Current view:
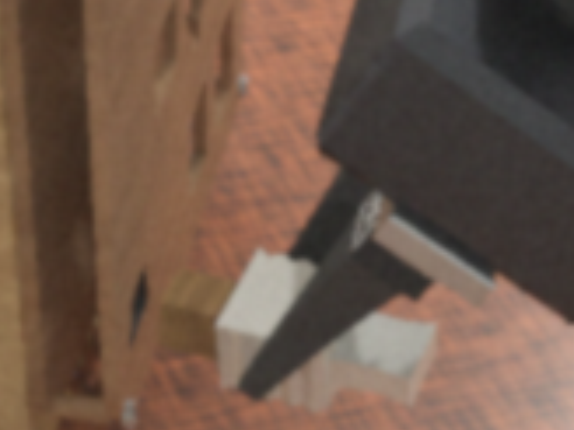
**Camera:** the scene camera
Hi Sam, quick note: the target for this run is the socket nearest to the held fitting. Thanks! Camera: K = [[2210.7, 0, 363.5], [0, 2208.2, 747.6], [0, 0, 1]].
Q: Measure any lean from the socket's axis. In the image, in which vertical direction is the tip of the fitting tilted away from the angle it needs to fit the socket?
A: Up

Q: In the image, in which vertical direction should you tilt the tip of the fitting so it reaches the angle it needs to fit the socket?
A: Down

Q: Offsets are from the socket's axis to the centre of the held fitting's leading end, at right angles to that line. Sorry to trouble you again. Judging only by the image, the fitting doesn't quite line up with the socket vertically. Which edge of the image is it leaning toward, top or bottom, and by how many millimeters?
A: Top, 1.3 mm

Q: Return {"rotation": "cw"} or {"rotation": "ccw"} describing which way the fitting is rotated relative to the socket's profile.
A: {"rotation": "ccw"}

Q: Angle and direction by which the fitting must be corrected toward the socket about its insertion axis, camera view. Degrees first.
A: 9° clockwise

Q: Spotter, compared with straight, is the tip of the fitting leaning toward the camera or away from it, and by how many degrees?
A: Away from the camera, 10°

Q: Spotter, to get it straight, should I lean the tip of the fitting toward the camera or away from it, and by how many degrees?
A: Toward the camera, 10°

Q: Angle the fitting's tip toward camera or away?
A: toward
